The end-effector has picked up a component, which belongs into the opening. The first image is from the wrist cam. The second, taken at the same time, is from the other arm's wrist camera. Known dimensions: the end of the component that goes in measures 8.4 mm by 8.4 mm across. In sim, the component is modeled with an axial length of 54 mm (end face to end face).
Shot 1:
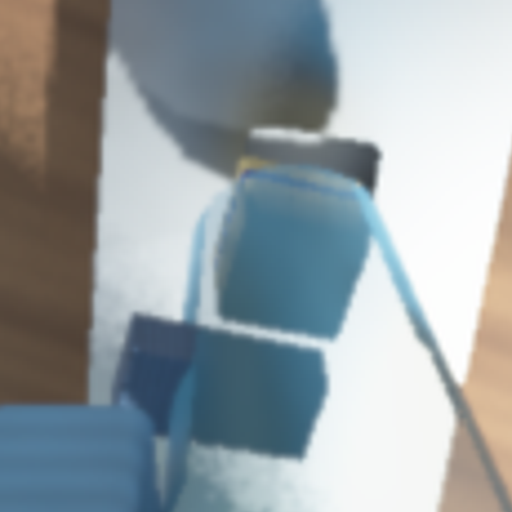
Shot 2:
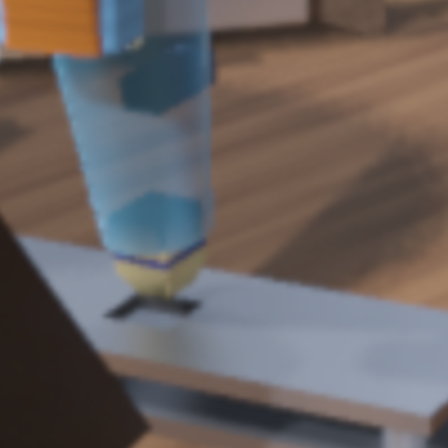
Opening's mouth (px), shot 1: x=307, y=197
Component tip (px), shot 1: x=281, y=200
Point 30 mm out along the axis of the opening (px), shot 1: x=312, y=429
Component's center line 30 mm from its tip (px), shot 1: x=324, y=468
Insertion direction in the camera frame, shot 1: [-0.04, -0.59, 0.81]
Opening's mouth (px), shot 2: x=153, y=309
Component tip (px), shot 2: x=165, y=286
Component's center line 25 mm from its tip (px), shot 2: x=137, y=89
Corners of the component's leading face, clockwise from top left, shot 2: x=135, y=291, x=162, y=274, x=195, y=281, x=169, y=299
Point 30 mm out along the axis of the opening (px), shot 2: x=143, y=66
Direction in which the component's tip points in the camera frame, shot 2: [0.13, 0.81, 0.57]
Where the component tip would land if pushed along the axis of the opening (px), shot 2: x=166, y=305
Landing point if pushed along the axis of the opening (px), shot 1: x=281, y=185

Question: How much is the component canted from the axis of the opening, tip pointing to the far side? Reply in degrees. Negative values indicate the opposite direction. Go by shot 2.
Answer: 3

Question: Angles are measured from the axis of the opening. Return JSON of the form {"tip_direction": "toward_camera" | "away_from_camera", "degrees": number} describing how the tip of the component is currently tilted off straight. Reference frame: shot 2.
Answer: {"tip_direction": "away_from_camera", "degrees": 3}

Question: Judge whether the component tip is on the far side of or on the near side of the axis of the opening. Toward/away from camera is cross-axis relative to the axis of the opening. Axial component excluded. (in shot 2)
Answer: Far side

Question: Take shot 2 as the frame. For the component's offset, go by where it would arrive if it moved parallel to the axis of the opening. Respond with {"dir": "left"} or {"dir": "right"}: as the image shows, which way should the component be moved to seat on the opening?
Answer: {"dir": "left"}

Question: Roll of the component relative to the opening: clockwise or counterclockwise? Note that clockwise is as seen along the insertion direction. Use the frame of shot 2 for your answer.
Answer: Clockwise

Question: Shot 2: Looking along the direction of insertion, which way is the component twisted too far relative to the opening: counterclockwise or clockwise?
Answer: clockwise

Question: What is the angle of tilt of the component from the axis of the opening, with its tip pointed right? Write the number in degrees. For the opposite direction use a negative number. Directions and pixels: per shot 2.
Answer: 6

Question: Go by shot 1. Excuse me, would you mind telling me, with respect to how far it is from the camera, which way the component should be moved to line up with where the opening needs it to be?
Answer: Farther from the camera

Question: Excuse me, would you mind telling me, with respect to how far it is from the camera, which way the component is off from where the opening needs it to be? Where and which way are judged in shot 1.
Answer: Too near the camera
